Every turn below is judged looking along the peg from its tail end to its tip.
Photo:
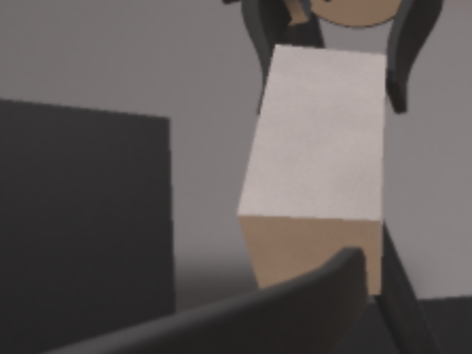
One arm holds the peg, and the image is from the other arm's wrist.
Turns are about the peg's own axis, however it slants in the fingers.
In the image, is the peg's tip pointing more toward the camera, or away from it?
toward

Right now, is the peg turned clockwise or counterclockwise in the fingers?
counterclockwise

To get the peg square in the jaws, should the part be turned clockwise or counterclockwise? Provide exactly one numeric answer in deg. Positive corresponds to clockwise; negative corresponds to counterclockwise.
19
